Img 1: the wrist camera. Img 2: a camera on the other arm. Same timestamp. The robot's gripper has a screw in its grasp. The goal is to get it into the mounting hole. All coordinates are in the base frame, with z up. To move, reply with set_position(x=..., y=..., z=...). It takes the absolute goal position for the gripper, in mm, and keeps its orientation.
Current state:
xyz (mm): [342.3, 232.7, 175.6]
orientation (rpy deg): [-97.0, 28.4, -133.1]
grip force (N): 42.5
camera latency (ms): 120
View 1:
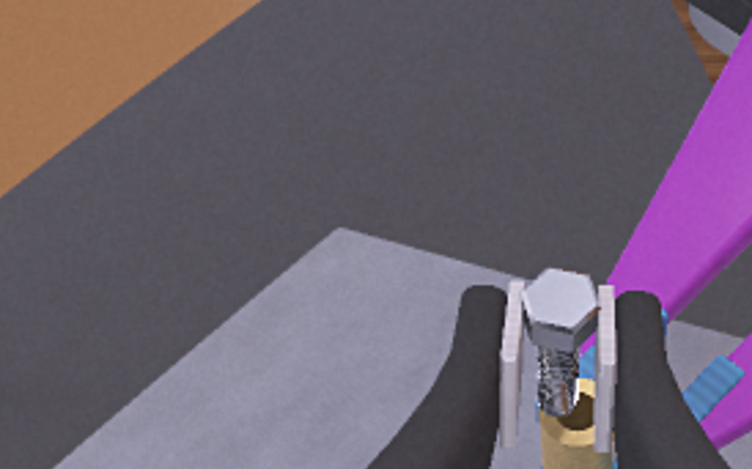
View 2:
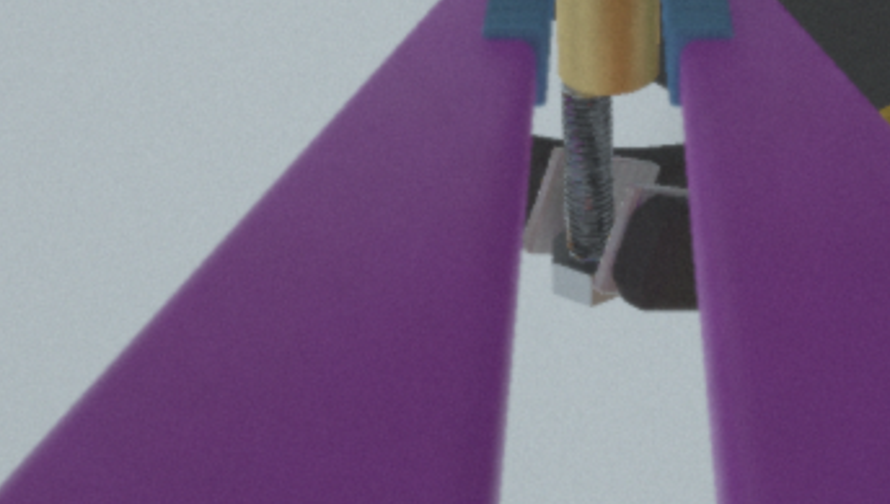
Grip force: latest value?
42.5 N
